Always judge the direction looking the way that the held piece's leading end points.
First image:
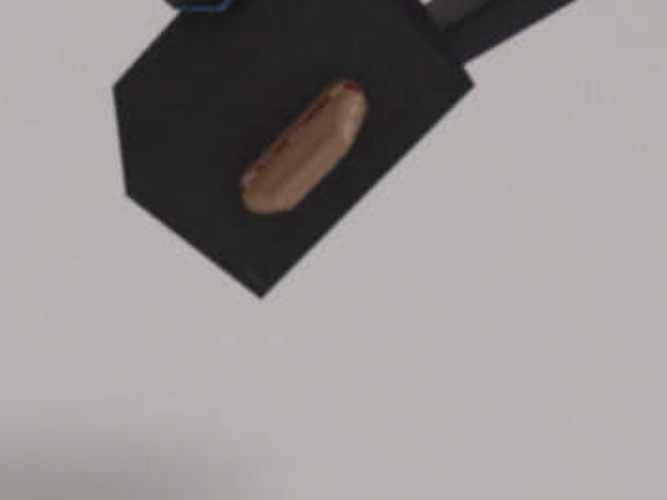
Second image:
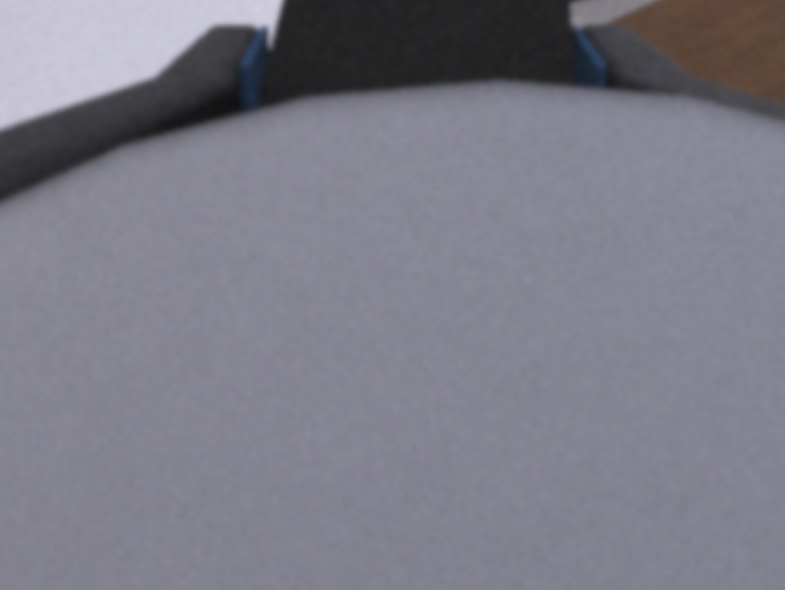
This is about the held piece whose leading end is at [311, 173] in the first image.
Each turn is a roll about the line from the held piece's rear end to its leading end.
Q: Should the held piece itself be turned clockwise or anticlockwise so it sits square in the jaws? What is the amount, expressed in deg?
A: anticlockwise, 4°
